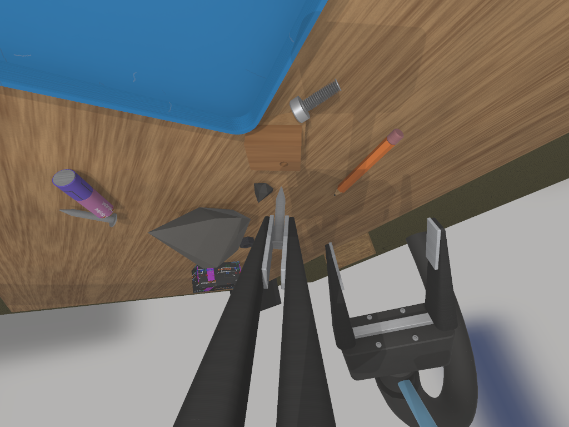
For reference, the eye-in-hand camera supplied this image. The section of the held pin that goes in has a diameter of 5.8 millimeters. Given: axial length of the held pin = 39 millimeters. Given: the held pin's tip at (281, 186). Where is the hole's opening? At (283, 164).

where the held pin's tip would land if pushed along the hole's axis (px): (283, 154)
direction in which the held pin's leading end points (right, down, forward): [0.05, -0.91, 0.41]
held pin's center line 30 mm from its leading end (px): (278, 231)
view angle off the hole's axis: 55 deg
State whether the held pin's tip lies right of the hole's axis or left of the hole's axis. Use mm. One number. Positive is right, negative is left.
-0.8
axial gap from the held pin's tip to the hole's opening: 25.5 mm
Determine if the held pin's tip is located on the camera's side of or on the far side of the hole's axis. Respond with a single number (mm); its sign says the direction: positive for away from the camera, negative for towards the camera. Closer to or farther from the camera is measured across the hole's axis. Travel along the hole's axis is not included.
-11.6
